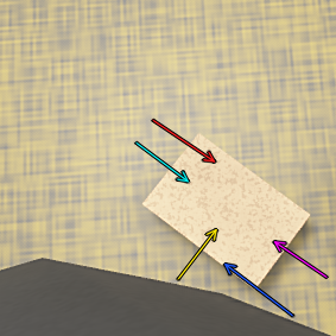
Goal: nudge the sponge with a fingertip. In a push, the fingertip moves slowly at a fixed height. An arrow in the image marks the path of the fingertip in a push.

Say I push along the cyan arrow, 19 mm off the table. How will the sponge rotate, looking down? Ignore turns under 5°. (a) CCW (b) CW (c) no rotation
c
